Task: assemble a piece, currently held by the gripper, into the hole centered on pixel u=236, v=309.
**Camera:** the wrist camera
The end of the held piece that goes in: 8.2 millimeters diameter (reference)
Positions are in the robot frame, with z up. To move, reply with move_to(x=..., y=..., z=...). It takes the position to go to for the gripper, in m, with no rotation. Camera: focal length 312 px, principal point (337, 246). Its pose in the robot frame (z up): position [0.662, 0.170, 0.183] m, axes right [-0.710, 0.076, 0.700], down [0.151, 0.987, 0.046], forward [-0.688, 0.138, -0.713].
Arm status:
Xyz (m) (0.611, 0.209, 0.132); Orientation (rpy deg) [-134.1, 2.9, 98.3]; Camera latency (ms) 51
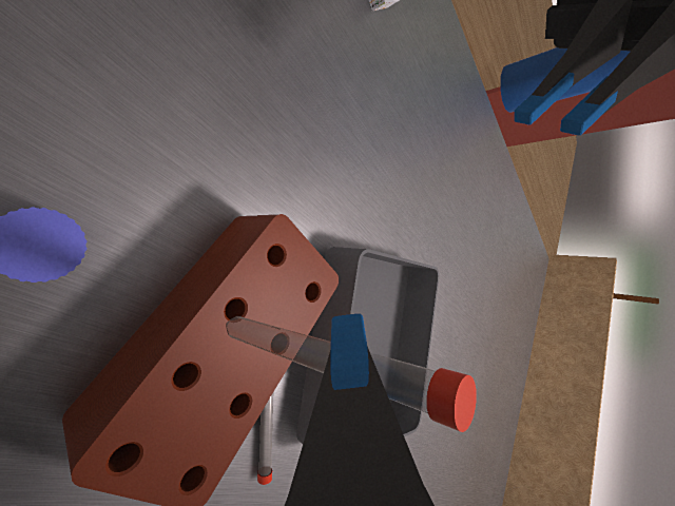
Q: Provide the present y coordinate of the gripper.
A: 0.209
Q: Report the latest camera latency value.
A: 51 ms
